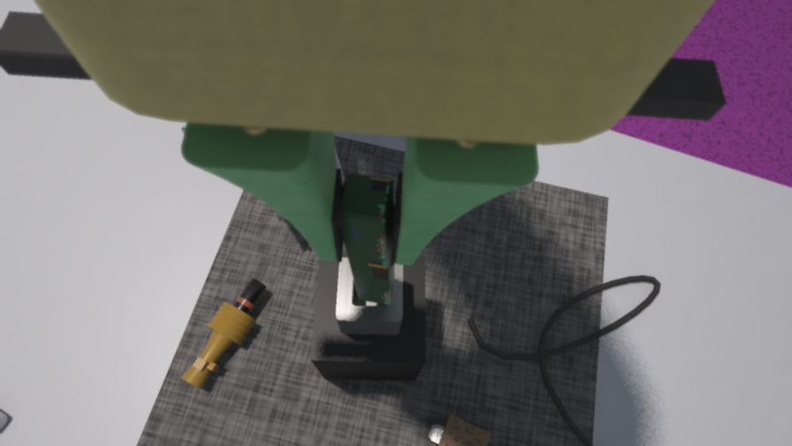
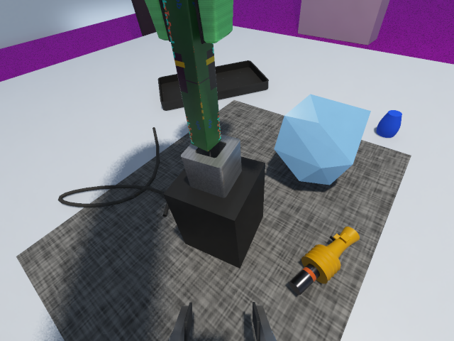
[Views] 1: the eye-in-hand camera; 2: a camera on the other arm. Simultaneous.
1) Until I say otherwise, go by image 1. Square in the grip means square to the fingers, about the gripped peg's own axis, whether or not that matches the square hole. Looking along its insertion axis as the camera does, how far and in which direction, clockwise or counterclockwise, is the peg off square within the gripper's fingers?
It's 8.0° clockwise off square in the fingers.
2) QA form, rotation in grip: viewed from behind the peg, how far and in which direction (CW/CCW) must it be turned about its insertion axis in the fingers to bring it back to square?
8.0° CCW
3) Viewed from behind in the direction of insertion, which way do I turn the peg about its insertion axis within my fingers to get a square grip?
Anticlockwise
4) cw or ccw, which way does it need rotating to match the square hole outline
ccw
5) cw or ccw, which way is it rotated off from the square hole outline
cw
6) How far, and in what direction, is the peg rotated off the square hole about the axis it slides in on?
9.3 degrees clockwise
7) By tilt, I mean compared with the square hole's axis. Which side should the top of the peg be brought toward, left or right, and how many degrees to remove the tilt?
Right, 2.4°
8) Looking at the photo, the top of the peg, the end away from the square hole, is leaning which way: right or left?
left
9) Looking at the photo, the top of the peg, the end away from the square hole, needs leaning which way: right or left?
right
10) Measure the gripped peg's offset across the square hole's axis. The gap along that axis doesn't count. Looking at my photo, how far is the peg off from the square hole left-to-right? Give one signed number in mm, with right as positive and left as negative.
+2.9 mm
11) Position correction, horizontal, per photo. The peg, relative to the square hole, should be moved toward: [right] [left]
Left
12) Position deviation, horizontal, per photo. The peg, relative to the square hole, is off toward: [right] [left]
Right
